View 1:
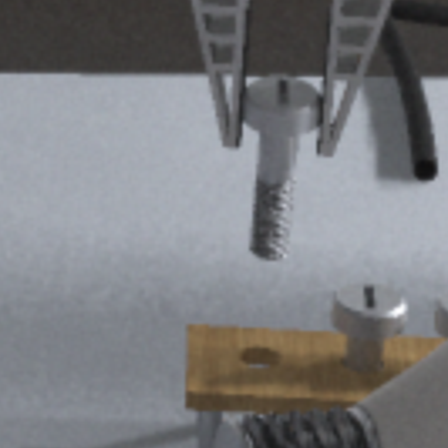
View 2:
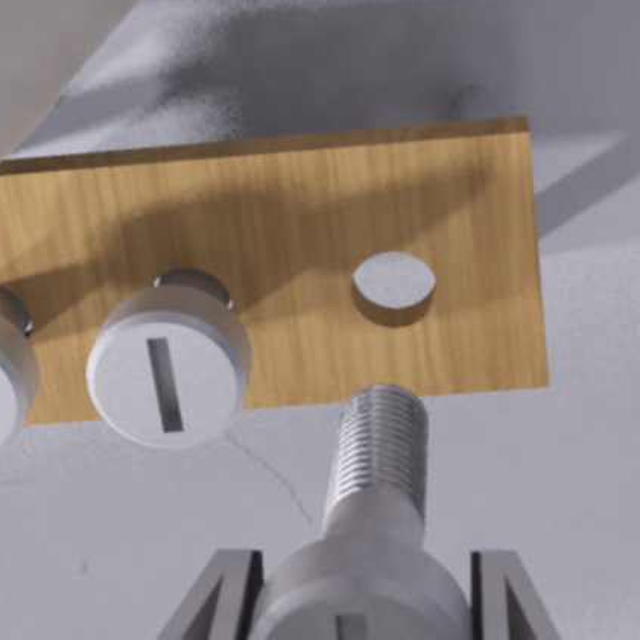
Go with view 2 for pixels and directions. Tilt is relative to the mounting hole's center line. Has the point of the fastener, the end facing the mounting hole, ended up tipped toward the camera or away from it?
Away from it
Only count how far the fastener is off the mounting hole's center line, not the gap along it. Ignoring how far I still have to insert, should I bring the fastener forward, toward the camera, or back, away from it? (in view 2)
I should bring it back.
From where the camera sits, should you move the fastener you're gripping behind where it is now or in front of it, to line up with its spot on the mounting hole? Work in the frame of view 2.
Behind
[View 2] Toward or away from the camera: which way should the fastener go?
Away from the camera
